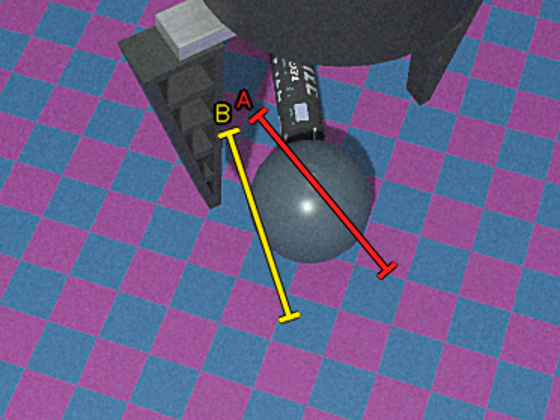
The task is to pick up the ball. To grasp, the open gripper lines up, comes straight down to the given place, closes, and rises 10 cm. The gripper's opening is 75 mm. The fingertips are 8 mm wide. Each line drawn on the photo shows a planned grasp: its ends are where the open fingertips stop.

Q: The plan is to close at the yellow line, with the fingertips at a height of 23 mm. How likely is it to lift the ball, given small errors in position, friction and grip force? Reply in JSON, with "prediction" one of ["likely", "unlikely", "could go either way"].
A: {"prediction": "unlikely"}
